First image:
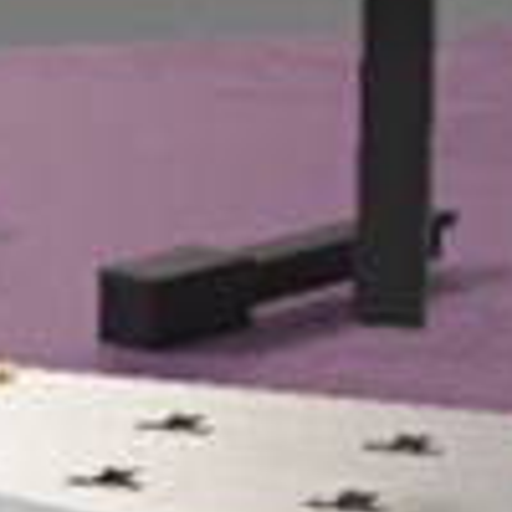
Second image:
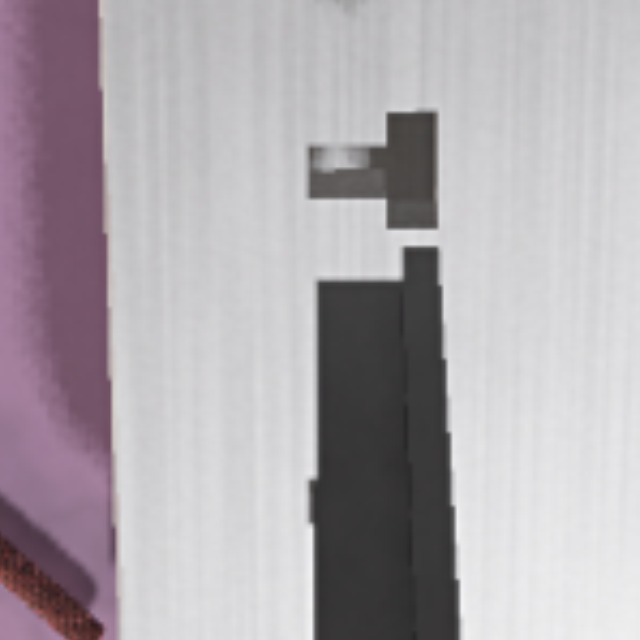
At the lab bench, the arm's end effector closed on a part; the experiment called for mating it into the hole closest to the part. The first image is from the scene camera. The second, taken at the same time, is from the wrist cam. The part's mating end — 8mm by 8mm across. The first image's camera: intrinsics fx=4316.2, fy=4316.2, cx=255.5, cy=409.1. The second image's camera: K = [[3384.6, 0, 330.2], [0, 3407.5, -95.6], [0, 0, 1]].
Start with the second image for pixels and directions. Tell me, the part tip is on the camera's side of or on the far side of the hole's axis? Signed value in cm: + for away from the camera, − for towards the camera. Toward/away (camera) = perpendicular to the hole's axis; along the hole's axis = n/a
0.21
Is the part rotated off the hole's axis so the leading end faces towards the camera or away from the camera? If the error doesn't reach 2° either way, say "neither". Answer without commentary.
neither
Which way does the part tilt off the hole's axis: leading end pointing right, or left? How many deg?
1.0° right
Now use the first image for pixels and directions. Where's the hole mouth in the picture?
(408, 444)
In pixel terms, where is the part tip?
(394, 321)
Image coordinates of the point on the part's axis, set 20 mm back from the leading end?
(400, 143)
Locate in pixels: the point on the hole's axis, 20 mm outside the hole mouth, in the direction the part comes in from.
(415, 269)
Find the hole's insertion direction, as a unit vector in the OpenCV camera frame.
[-0.03, 0.97, 0.23]
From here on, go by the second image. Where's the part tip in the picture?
(377, 299)
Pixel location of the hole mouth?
(372, 171)
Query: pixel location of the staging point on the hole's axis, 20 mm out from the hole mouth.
(381, 318)
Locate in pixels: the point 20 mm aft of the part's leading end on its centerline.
(381, 470)
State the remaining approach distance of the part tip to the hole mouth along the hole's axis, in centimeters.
1.39 cm
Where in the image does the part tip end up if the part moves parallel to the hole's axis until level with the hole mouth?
(371, 198)
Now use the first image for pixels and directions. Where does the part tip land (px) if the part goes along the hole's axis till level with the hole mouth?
(390, 442)
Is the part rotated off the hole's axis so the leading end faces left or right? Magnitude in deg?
0.4° right
